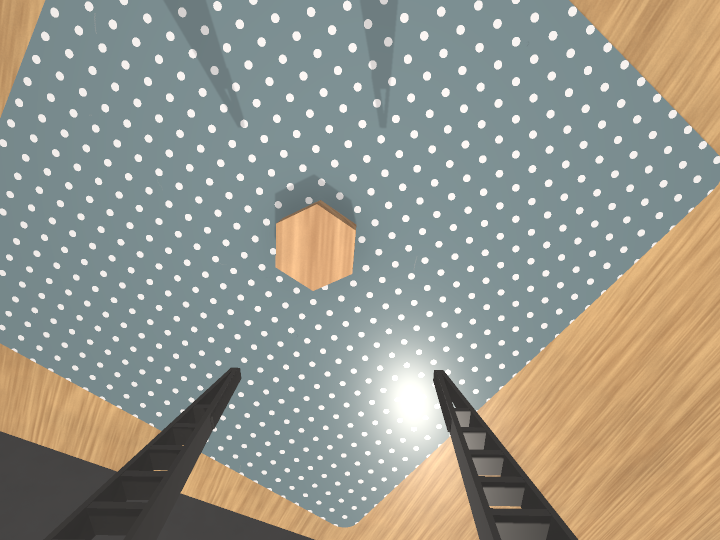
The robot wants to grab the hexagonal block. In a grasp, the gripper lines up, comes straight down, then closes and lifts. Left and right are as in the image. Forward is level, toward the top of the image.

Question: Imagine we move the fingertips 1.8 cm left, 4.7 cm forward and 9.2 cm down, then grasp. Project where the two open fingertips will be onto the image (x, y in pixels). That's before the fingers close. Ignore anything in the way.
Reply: [254, 206] and [379, 207]

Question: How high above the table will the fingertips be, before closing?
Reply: 1.0 cm

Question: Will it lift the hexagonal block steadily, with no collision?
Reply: No.

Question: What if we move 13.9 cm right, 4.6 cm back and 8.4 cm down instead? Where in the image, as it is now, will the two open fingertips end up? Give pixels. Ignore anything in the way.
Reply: [513, 357] and [627, 358]
